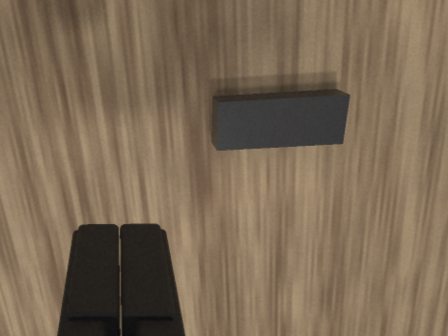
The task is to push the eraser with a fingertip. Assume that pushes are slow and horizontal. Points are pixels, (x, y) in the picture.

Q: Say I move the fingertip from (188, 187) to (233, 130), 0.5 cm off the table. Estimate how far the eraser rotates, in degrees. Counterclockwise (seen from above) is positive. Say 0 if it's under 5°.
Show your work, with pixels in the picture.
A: In the picture, it goes mostly up.
The center of mass is at (276, 119).
The push's line passes left of the center of mass.
Pushing up, left of the center of mass, turns it clockwise.
Answer: -36
